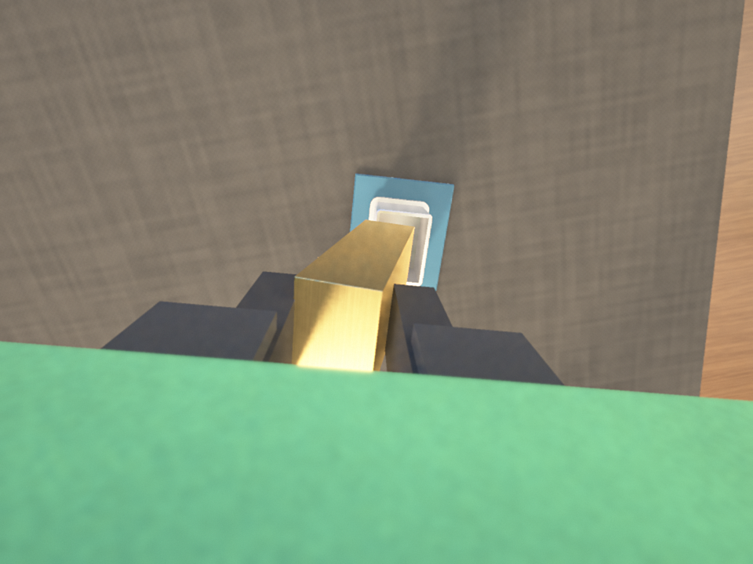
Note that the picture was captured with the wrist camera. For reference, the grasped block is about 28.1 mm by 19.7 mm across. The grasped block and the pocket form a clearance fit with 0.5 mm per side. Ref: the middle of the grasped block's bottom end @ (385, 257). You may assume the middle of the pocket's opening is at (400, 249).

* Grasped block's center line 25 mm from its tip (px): (374, 275)
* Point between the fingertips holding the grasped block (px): (346, 311)
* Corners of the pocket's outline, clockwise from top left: (379, 212), (429, 218), (418, 283), (372, 278)
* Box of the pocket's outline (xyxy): [372, 212, 429, 283]
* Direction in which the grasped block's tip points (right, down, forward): [0.18, -0.31, 0.94]
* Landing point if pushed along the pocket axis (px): (384, 250)
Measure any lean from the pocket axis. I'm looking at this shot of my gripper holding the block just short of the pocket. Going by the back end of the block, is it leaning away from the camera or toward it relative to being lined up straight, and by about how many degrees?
Toward the camera, 4°
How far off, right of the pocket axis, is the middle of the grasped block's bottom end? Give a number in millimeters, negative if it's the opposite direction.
-7
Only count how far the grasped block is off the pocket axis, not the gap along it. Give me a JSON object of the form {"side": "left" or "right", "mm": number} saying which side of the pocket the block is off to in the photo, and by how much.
{"side": "left", "mm": 7}
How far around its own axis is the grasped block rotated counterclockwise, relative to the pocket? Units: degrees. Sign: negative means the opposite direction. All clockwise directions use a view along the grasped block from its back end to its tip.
0
